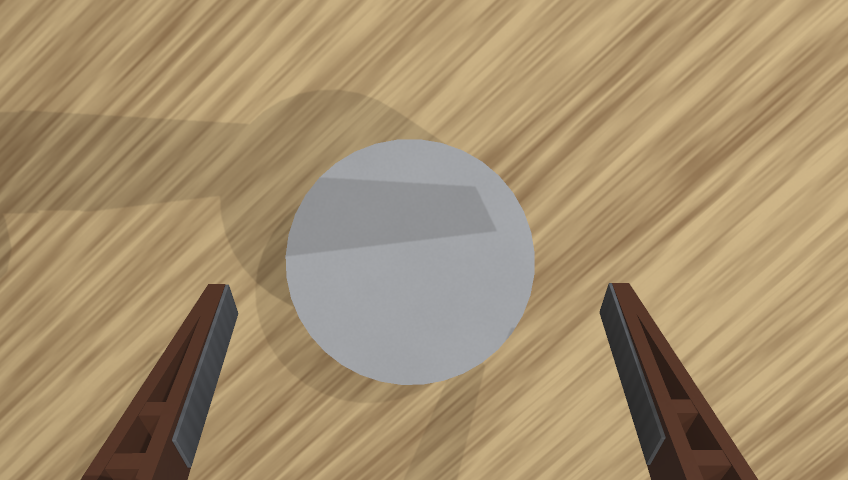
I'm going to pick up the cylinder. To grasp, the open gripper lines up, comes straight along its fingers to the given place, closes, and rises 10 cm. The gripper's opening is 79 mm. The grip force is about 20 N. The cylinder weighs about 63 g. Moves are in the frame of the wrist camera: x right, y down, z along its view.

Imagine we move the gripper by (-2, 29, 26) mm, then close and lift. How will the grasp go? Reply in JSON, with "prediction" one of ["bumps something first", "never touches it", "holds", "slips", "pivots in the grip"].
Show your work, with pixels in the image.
Open fingertips: (260, 401) and (564, 399)
Their height above the table: 25 mm
Way in: clear.
Between the pads: nothing. They close 4 mm short of it.
Answer: {"prediction": "never touches it"}
